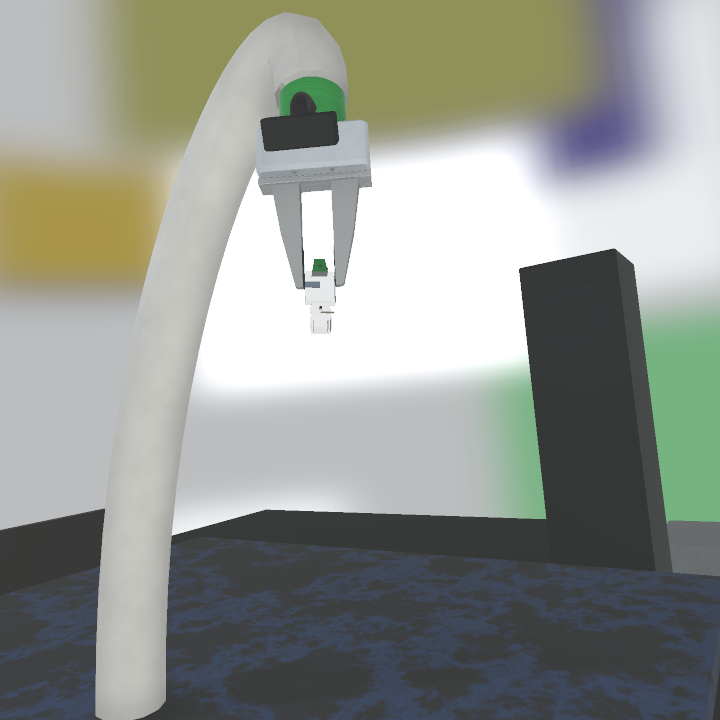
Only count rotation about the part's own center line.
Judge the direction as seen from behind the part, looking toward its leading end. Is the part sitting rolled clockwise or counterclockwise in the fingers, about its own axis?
Counterclockwise
